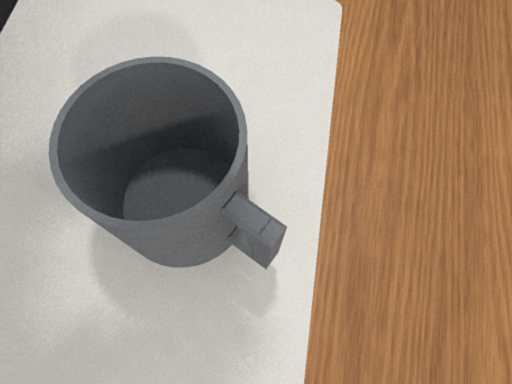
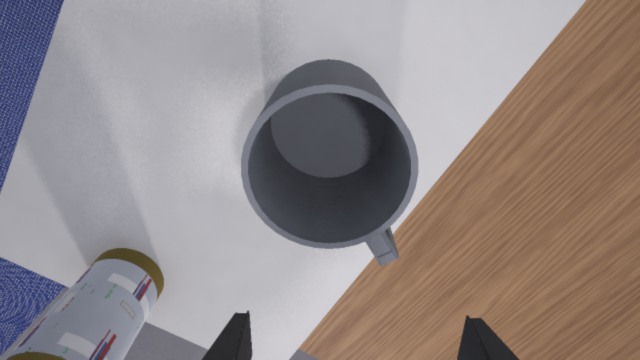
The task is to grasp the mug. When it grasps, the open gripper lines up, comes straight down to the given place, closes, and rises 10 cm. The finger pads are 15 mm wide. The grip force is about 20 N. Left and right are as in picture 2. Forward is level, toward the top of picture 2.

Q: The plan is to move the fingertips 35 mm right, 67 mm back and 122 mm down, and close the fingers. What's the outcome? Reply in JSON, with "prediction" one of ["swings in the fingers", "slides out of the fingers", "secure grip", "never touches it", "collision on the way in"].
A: {"prediction": "never touches it"}

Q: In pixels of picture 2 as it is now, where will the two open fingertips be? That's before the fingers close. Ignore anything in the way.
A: (348, 264) and (438, 266)

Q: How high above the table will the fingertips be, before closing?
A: 59 mm
